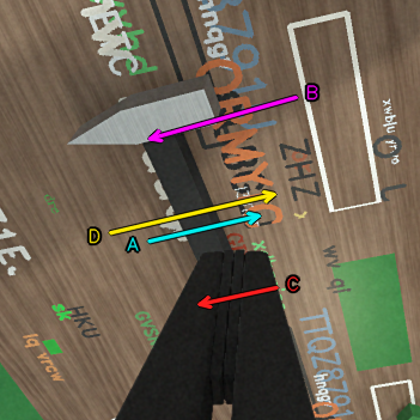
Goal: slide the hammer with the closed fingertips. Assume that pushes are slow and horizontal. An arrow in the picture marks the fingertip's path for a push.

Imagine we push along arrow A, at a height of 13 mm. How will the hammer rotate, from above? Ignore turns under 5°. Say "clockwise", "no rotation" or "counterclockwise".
counterclockwise
